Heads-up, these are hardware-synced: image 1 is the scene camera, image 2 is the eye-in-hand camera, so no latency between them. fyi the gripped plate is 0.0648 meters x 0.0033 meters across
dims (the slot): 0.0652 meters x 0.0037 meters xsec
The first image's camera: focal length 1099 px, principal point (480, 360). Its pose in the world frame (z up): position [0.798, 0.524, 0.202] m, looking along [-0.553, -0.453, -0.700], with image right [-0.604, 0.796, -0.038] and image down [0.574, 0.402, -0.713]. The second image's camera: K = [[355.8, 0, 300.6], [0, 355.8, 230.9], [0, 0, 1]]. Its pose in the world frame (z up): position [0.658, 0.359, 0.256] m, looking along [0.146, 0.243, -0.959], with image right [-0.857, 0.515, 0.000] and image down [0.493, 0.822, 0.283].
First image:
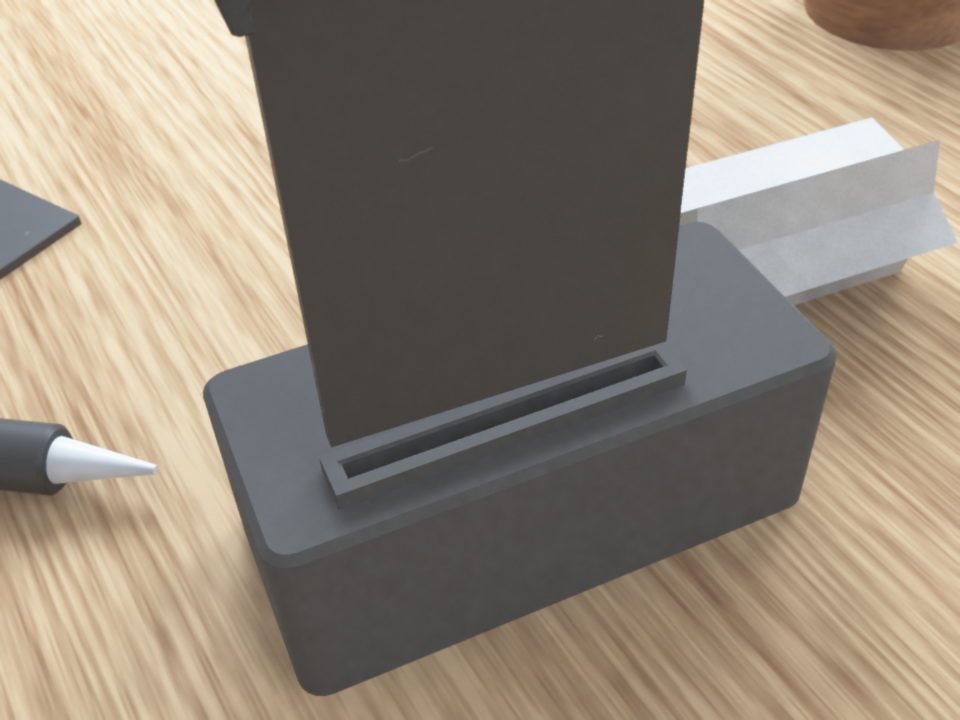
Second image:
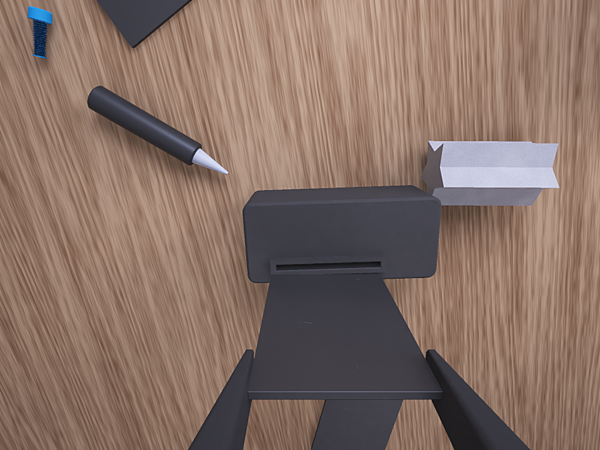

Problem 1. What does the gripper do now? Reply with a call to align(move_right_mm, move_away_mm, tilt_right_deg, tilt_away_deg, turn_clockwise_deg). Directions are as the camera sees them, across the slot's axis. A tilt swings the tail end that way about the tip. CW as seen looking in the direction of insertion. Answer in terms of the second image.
align(2.5, -2.2, 0, 0, -2)
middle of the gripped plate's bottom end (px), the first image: (502, 387)
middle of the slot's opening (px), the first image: (508, 411)
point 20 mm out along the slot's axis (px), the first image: (506, 334)
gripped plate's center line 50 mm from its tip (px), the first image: (494, 151)
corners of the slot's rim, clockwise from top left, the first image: (341, 462), (654, 352), (663, 364), (347, 476)
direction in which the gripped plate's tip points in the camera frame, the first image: [0.04, 0.71, 0.70]
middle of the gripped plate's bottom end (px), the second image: (325, 276)
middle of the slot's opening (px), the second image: (328, 266)
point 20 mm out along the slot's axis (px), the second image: (330, 279)
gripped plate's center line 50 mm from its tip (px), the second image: (332, 320)
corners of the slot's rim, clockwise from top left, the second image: (275, 265), (380, 262), (380, 267), (275, 270)
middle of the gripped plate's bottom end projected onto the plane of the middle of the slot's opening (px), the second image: (324, 270)
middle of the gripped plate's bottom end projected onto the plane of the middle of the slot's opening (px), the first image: (503, 424)
